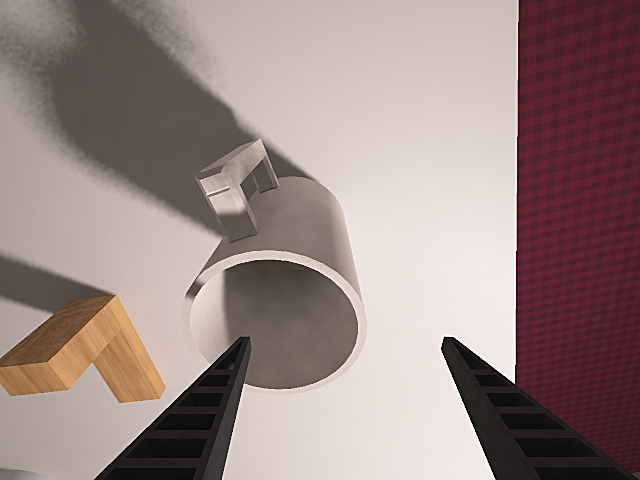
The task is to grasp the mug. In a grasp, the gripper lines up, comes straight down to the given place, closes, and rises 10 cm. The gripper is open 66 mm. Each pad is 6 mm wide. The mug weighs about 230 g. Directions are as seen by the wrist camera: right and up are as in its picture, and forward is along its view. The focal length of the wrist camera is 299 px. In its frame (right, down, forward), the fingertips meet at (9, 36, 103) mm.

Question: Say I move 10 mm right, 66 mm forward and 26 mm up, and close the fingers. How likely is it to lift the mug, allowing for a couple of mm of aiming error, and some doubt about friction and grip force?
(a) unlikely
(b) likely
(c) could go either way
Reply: b
